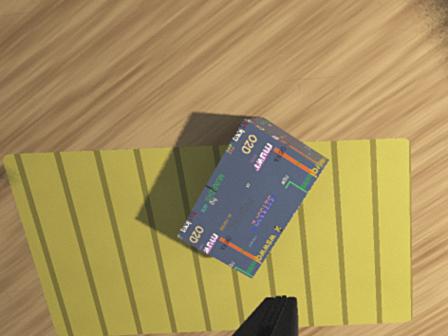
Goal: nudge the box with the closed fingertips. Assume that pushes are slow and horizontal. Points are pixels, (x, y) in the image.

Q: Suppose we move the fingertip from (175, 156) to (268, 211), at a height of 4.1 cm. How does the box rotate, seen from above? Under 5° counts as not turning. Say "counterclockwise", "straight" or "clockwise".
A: straight

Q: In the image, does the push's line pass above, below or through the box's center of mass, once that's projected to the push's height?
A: Through it

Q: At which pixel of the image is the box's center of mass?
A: (257, 195)

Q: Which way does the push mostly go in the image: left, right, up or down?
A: right
